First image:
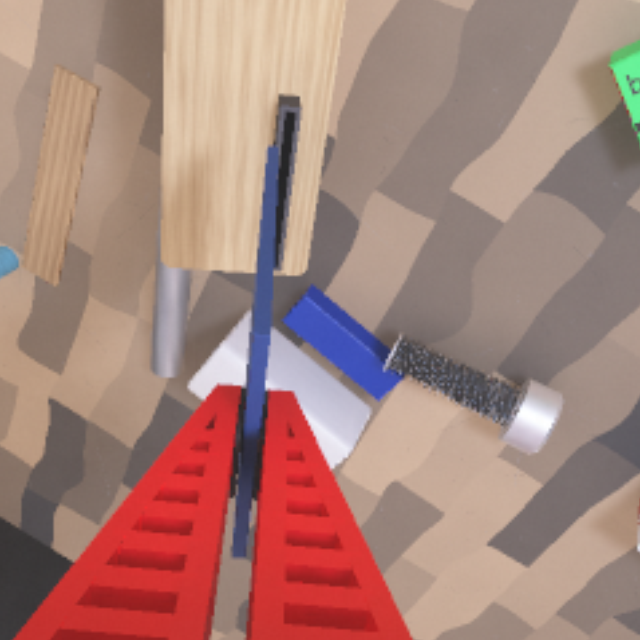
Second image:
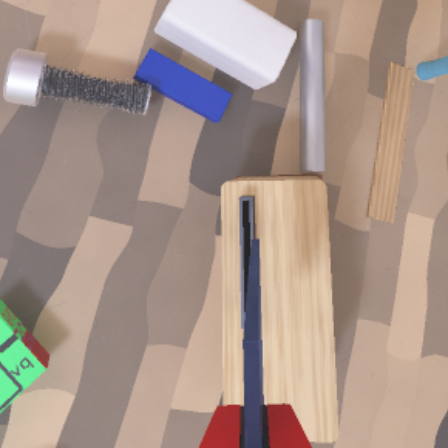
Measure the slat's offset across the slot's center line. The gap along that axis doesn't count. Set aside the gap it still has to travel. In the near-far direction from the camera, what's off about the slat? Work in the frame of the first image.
It's too near the camera.
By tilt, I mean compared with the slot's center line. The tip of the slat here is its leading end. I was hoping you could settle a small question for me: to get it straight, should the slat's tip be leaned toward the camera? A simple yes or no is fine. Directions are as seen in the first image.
Yes
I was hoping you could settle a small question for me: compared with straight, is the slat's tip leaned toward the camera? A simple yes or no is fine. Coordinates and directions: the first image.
No
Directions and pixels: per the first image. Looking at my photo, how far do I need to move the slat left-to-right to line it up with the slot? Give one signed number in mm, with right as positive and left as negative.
+6 mm
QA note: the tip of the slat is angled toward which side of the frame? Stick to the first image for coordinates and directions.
Right
